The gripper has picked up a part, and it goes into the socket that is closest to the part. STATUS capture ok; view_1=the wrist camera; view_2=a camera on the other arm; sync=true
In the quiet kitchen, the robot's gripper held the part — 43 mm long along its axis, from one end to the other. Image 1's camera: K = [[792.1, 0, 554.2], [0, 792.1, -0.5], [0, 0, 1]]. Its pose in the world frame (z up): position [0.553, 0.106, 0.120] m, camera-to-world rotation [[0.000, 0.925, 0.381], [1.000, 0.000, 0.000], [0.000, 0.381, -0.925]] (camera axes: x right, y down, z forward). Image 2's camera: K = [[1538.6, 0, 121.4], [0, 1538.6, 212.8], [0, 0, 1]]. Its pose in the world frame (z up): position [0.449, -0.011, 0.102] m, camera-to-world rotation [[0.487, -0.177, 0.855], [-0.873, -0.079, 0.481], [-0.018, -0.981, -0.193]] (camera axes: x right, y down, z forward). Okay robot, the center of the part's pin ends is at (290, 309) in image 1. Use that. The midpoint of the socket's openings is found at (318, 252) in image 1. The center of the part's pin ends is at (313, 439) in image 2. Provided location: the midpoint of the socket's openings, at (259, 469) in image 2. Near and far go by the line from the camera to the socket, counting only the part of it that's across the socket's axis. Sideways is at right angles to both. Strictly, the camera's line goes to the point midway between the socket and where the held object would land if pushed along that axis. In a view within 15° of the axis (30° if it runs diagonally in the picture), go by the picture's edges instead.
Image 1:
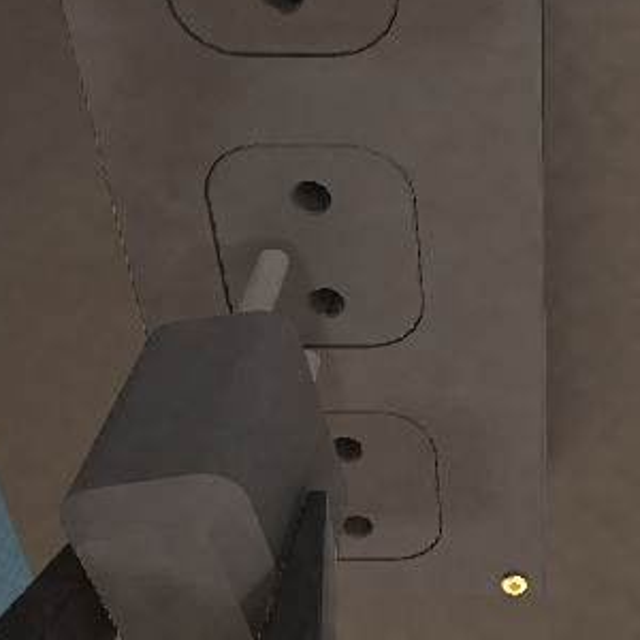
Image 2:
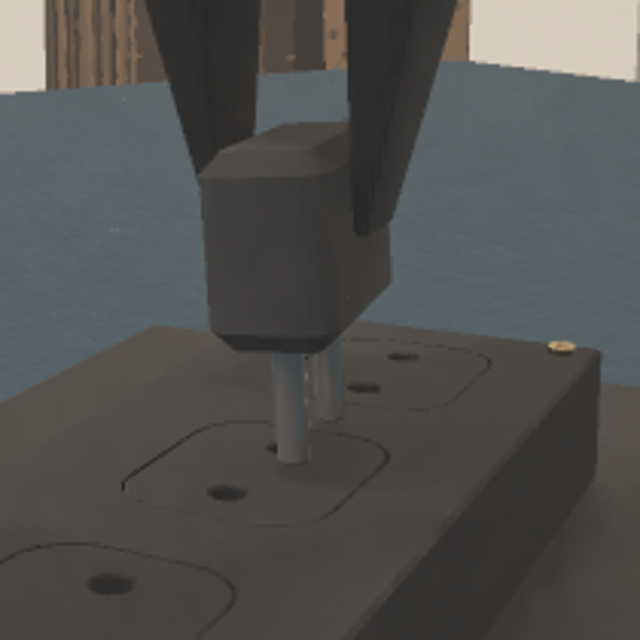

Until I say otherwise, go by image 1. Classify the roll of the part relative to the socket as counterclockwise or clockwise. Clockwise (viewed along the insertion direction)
counterclockwise
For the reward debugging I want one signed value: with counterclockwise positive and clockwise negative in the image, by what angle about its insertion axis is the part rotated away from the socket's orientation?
7°
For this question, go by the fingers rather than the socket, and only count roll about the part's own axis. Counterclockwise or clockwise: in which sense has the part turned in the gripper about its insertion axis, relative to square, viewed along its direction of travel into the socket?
Counterclockwise
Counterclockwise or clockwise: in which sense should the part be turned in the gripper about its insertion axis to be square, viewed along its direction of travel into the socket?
Clockwise
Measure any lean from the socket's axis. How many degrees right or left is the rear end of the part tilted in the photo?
4° right.
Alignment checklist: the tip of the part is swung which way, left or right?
left
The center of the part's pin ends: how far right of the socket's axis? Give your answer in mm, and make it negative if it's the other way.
-0.5
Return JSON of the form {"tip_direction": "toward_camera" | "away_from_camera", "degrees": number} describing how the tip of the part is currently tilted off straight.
{"tip_direction": "away_from_camera", "degrees": 2}
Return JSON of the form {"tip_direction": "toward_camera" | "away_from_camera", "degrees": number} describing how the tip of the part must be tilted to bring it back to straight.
{"tip_direction": "toward_camera", "degrees": 2}
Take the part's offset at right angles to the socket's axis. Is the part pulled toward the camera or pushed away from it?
pushed
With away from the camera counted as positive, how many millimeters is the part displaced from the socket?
9.7 mm
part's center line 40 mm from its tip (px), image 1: (196, 604)
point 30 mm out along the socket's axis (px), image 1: (243, 435)
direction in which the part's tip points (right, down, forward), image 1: [-0.07, -0.38, 0.92]
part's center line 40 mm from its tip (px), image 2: (296, 155)
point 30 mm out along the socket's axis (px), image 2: (258, 254)
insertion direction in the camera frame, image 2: [0.02, 0.98, 0.19]
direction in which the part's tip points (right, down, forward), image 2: [0.08, 0.98, 0.16]
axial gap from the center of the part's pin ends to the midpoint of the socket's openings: 2.2 mm
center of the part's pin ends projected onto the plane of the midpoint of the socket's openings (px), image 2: (313, 454)
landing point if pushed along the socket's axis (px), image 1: (295, 298)
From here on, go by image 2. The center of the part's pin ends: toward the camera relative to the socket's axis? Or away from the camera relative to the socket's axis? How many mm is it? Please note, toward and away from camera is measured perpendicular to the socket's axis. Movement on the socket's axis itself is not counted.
away, 6.2 mm
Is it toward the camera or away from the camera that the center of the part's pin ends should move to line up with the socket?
toward
